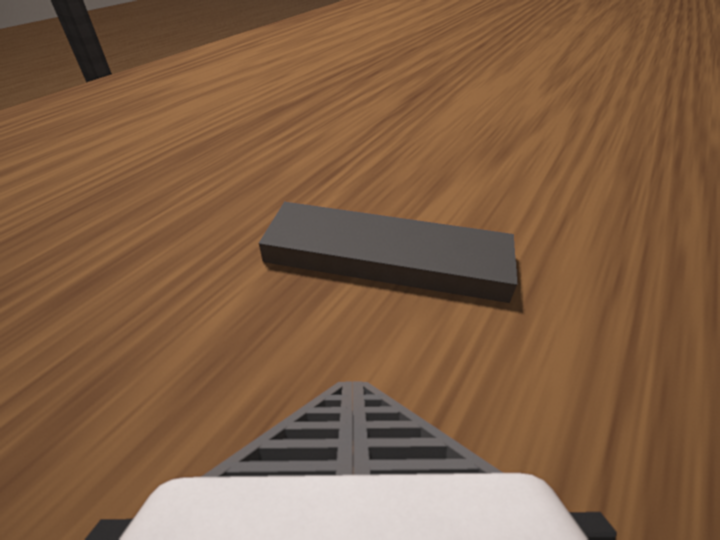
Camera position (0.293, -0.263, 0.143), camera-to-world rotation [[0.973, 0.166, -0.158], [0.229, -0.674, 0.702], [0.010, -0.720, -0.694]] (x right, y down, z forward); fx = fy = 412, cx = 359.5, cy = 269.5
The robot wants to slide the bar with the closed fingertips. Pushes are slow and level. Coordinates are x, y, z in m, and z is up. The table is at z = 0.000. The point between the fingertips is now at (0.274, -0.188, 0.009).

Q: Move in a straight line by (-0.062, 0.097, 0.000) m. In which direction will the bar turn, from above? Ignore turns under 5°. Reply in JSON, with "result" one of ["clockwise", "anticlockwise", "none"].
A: {"result": "clockwise"}

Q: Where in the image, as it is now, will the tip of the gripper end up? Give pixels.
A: (285, 210)

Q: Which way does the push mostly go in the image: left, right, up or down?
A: up

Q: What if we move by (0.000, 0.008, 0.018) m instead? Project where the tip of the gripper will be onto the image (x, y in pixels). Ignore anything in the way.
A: (358, 340)

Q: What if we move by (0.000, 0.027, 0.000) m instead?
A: (368, 329)

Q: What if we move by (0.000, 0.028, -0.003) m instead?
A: (368, 334)
